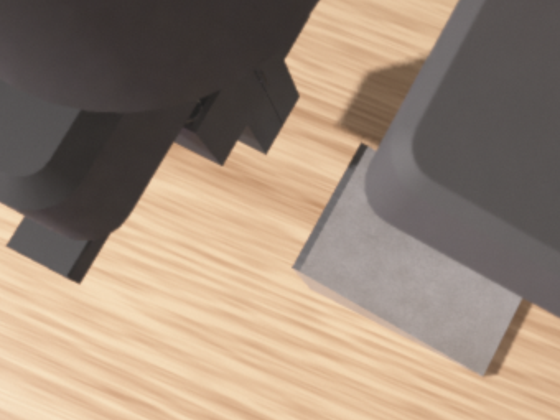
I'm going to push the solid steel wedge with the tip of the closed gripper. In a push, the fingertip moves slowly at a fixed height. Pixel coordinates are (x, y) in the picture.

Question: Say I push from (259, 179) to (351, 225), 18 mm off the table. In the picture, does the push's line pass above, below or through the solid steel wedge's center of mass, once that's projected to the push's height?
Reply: Through it

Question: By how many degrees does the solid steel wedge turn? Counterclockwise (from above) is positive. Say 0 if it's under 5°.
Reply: 0
